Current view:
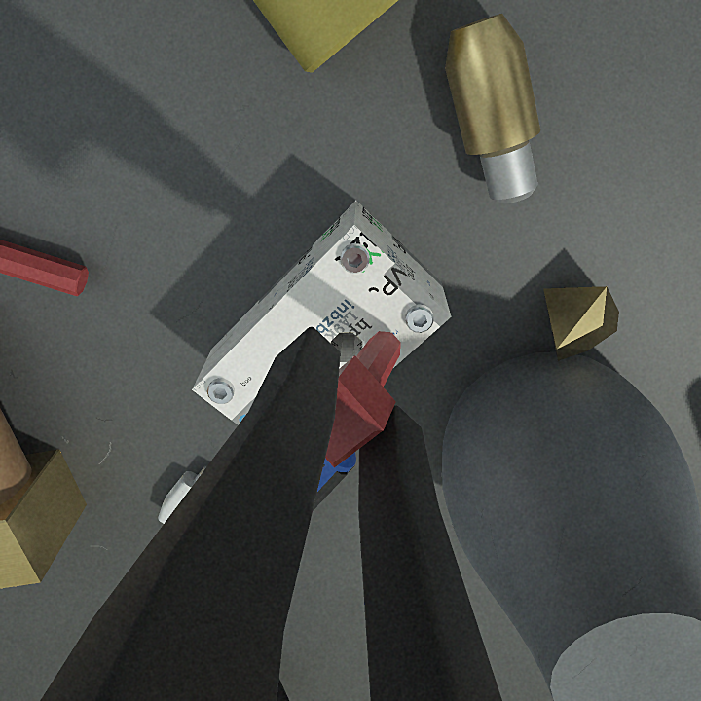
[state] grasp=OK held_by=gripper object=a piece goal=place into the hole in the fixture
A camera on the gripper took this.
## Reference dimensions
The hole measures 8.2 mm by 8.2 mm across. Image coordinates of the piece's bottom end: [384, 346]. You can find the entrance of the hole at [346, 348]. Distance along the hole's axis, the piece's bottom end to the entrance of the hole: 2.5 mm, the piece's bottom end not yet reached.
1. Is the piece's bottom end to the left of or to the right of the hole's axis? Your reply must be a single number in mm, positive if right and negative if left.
9.5
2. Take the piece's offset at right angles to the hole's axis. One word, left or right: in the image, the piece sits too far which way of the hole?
right
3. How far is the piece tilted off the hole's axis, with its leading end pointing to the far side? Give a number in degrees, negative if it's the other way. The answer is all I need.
10
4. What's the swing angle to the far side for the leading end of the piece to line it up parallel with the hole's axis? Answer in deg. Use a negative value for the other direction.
-10
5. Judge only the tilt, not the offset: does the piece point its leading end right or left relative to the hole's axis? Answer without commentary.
right
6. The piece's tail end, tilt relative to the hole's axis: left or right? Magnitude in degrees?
11° left
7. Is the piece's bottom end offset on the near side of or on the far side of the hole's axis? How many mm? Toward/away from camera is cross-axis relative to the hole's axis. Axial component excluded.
1.8 mm to the near side
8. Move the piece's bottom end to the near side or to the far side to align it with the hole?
far side
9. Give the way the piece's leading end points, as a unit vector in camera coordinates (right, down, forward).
[0.21, -0.27, 0.94]
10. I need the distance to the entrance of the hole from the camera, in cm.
16.3 cm
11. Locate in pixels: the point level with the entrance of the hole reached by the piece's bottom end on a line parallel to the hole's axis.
[384, 342]
